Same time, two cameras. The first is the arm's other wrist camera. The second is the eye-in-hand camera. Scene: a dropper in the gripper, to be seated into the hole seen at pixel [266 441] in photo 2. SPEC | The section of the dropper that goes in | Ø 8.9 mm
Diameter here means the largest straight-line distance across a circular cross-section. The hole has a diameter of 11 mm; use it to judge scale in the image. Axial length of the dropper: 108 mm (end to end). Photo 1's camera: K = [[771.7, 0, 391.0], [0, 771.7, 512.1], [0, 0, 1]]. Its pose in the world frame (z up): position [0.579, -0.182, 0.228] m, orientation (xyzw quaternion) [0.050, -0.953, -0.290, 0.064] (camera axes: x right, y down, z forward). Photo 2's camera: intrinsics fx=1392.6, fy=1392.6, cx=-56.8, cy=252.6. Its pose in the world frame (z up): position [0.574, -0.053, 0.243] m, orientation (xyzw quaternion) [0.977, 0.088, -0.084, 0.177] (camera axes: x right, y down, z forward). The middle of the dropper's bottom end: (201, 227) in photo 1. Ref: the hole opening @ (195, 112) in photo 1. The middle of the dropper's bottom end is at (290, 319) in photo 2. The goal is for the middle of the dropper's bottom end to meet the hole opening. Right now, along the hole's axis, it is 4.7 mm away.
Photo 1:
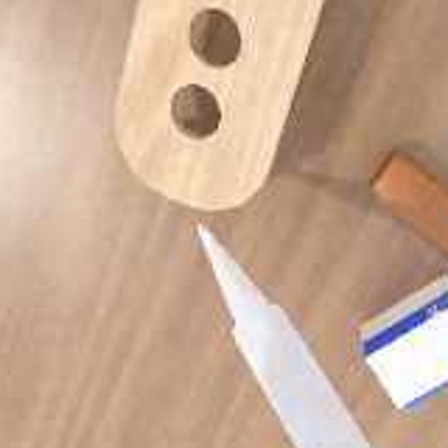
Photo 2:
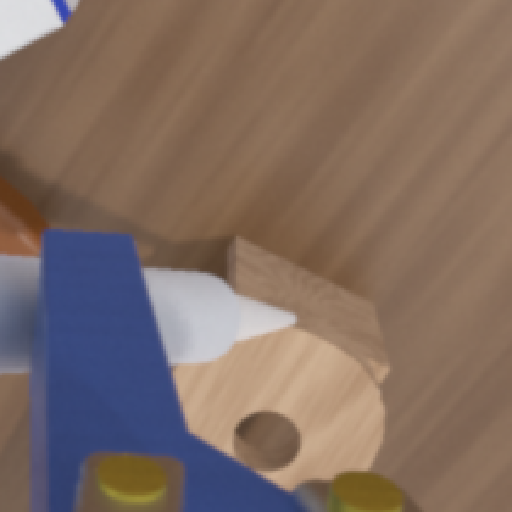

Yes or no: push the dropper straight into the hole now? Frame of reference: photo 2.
No. Tilt the dropper's back end 19° to the right and 23° away from the viewer, pivoting on its tip. Shift the dropper 4.9 mm to the left and 23.1 mm away from the viewer. Then push it straight in.

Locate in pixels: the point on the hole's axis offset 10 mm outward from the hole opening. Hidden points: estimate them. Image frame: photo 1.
(190, 118)

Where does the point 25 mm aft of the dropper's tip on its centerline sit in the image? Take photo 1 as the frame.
(239, 291)

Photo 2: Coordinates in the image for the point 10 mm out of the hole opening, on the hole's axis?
(267, 470)

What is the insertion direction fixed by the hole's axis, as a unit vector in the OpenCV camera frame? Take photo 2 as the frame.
[0.20, -0.33, 0.92]

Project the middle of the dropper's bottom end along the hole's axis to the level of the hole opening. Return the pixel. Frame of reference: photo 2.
(289, 307)

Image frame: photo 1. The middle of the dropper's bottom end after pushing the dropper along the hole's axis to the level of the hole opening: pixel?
(203, 222)

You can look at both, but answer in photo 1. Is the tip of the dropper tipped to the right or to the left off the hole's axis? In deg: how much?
left, 22°
